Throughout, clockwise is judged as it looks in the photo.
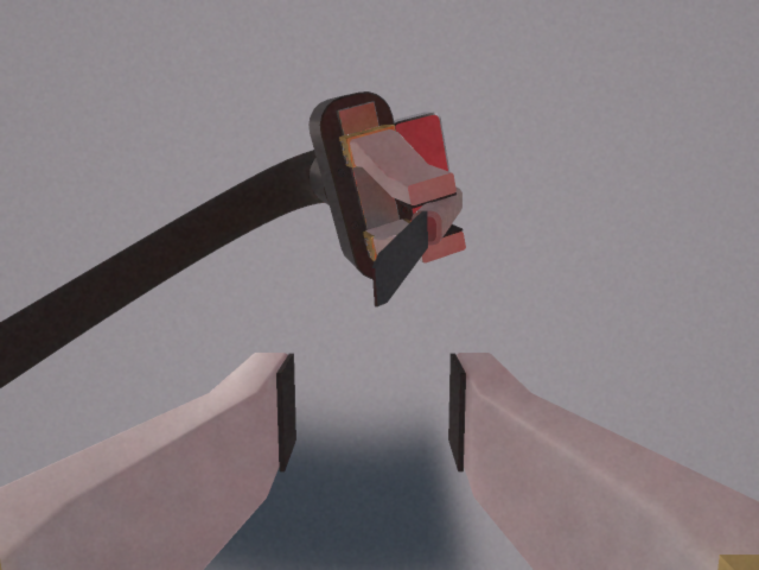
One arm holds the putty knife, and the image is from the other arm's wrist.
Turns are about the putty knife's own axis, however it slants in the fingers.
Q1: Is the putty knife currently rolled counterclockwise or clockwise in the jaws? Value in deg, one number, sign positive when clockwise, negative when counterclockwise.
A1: 8.3
